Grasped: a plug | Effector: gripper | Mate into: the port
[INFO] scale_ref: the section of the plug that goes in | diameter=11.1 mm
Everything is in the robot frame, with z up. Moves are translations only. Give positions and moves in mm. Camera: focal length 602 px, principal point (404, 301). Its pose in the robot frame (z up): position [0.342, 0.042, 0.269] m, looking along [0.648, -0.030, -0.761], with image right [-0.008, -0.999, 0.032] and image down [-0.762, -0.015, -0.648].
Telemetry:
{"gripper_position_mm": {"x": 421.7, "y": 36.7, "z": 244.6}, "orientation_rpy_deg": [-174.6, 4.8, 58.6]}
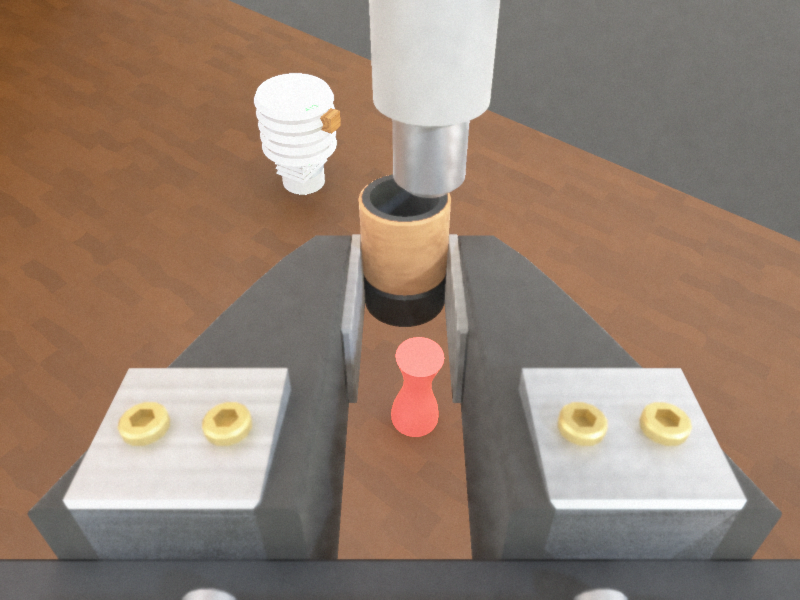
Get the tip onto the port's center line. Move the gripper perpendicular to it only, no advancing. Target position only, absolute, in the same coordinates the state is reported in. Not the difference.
{"x": 424.0, "y": 40.4, "z": 244.2}
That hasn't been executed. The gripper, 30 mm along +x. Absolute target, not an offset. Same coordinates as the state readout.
{"x": 451.7, "y": 36.7, "z": 244.6}
